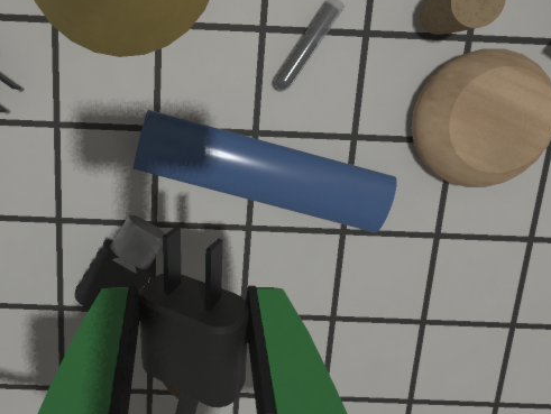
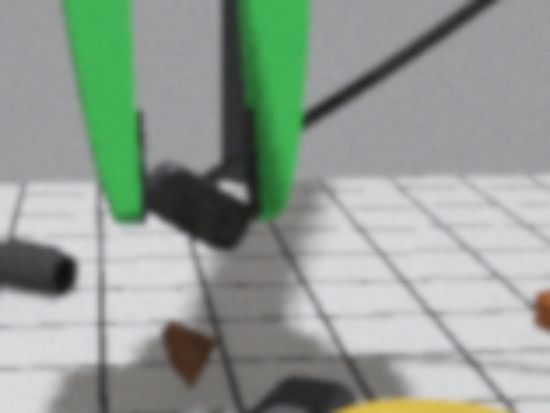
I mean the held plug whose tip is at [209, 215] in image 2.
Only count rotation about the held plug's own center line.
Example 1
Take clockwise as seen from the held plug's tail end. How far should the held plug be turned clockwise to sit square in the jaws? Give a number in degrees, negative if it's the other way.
31
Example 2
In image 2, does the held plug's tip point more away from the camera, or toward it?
toward
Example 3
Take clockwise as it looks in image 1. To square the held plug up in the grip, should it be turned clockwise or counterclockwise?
counterclockwise
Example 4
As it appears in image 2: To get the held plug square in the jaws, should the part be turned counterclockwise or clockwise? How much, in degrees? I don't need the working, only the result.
31° counterclockwise
